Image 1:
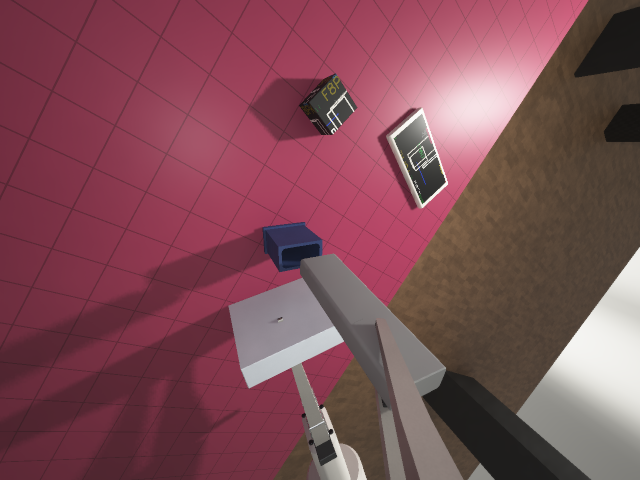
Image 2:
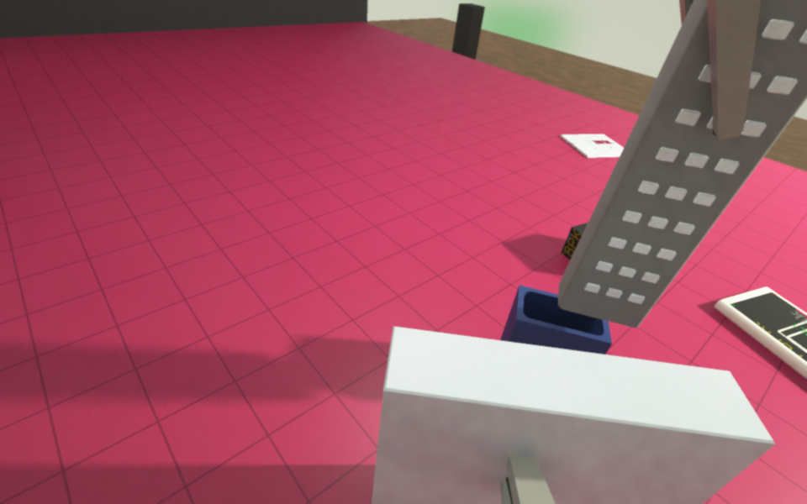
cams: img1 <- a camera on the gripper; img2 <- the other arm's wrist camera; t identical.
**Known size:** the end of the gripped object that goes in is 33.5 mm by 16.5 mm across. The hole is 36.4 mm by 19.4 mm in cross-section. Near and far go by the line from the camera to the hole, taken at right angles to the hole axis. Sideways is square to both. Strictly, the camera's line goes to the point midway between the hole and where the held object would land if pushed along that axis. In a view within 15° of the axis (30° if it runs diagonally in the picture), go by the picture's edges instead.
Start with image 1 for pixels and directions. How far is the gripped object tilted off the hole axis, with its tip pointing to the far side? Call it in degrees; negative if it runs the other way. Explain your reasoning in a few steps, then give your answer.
Tip at (317, 263)
50 mm back along its center line: (345, 298)
If it were straight, that would be at (346, 293)
The difference has a component of 4.0 px to the far side
At about 1.01 px/mm, that's 4.0 / 1.01 = 4.0 mm
Its rear end leans asin(4.0 / 50) = 5° that way, so its tip points to the near side
Answer: -5
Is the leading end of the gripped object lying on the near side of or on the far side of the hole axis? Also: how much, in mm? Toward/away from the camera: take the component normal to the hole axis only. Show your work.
Image 1: tip at (317, 263), hole at (301, 255)
Image 2: tip at (596, 305), hole at (562, 312)
Let g be the gap along the axis, d the offset away from image 1's camera, and s the offset to the right in image 1
s ≈ 5.7 mm
In image 1 it looks 15.0 mm out along the axis: 0.53 g + 0.85 d - 0.02 s = 15.0
In image 2 it looks 8.9 mm out along the axis: 0.77 g - 0.37 d + 0.52 s = 8.9
Solving: g = 12.5 mm, d = 10.0 mm
Answer: 10.0 mm to the far side
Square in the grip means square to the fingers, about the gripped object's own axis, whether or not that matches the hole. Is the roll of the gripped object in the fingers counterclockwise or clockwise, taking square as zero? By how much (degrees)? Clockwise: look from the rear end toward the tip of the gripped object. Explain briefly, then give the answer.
Across its tip, its midline runs from (300, 267) to (333, 260)
Square in the fingers, that would run from (300, 267) to (333, 260)
So it's rolled about 0°
Answer: 0°
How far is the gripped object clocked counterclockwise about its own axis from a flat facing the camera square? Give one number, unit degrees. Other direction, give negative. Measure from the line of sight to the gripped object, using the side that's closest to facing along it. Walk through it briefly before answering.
Across its tip, its midline runs from (300, 267) to (333, 260)
Square to the camera, that would run from (303, 275) to (331, 252)
So it's rolled about 35° clockwise
Answer: -35
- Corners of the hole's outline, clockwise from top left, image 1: (281, 249), (319, 242), (319, 261), (282, 269)
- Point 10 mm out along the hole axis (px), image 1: (305, 260)
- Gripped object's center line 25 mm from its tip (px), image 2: (620, 264)
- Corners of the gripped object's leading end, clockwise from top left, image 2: (559, 283), (633, 302), (637, 328), (558, 308)
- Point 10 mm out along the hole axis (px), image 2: (569, 296)
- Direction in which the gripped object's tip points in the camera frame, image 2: [-0.07, 0.73, 0.68]
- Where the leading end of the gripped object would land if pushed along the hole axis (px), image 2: (586, 324)
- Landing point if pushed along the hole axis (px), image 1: (312, 258)
